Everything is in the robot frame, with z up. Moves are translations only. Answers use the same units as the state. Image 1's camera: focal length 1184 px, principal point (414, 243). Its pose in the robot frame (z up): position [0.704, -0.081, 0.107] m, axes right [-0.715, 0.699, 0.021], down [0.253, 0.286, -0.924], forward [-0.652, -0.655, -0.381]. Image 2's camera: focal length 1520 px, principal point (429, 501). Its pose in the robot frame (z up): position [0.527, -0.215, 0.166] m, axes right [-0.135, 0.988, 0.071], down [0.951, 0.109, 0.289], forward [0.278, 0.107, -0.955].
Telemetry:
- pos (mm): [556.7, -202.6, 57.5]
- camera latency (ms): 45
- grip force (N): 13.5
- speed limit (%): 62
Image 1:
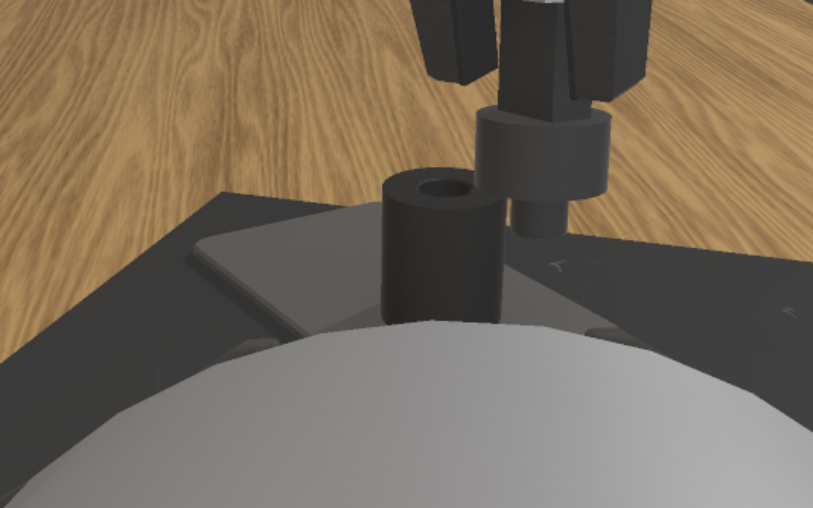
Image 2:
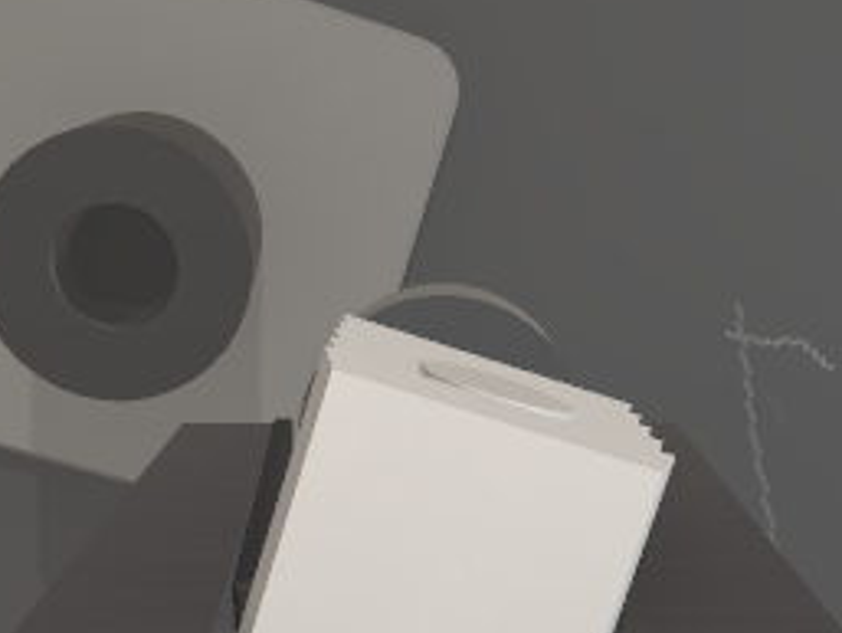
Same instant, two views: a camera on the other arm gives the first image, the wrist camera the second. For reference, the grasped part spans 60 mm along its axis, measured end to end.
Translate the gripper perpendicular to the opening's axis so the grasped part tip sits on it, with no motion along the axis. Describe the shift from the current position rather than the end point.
[-8.2, -30.2, 0.0]
